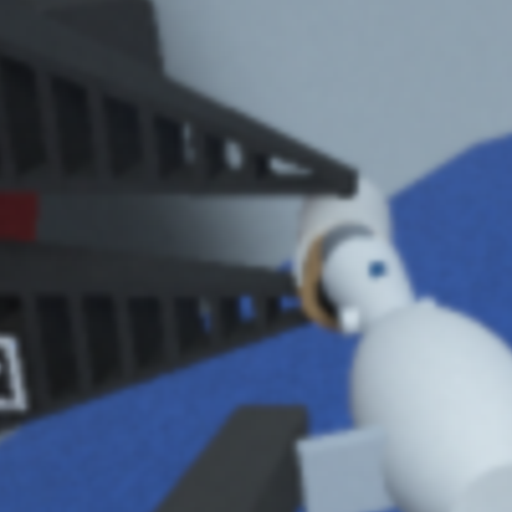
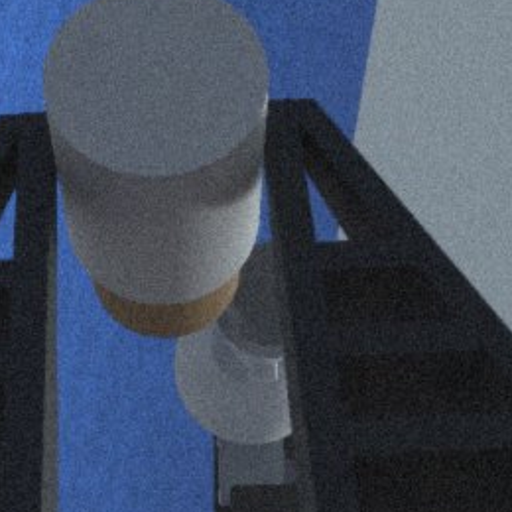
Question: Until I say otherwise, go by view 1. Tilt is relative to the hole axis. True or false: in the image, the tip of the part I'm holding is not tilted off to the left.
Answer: False

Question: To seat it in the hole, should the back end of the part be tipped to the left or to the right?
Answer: left

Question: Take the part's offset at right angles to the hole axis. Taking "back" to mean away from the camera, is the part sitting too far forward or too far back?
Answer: too far forward

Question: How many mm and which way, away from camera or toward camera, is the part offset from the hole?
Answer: 11.0 mm toward the camera.
